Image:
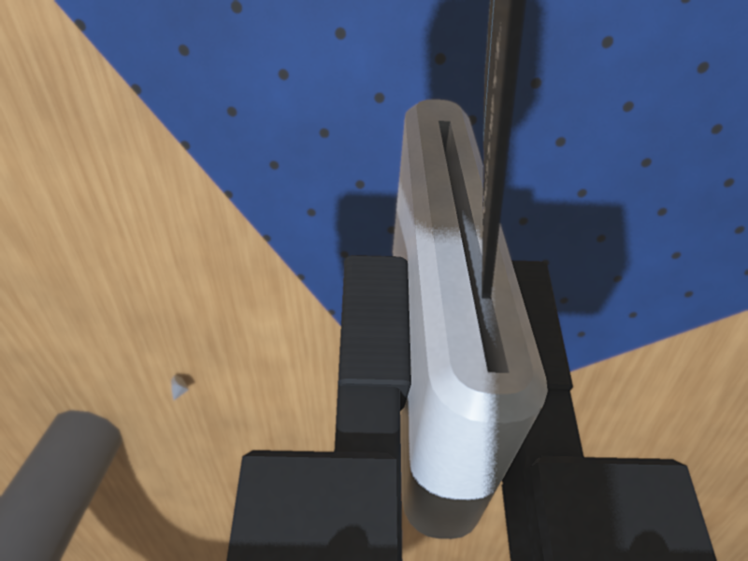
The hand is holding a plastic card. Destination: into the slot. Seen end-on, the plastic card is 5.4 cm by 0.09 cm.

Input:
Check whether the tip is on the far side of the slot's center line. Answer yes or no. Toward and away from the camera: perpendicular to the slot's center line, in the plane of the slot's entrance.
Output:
yes
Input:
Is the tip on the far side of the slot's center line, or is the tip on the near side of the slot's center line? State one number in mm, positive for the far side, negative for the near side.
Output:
2
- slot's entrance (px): [463, 210]
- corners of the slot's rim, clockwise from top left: [438, 121], [450, 121], [509, 371], [487, 371]
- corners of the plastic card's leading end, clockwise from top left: [484, 81], [489, 81], [490, 290], [481, 289]
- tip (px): [486, 156]
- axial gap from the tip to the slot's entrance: 8 mm
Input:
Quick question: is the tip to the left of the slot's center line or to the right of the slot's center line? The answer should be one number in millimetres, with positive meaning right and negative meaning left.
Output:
1
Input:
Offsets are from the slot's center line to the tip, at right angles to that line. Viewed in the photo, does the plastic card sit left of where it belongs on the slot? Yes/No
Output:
No
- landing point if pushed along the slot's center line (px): [475, 204]
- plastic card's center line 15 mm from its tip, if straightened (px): [513, 37]
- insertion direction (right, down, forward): [-0.04, 0.71, 0.70]
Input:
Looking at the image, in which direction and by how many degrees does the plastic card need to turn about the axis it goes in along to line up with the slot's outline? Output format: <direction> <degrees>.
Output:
counterclockwise 9
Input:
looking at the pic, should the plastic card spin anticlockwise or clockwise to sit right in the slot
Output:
anticlockwise
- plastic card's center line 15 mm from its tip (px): [496, 37]
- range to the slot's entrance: 7.1 cm
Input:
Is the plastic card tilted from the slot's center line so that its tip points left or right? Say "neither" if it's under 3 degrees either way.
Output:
right
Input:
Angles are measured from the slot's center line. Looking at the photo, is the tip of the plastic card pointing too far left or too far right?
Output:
It's pointing too far right.
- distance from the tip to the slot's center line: 3 mm
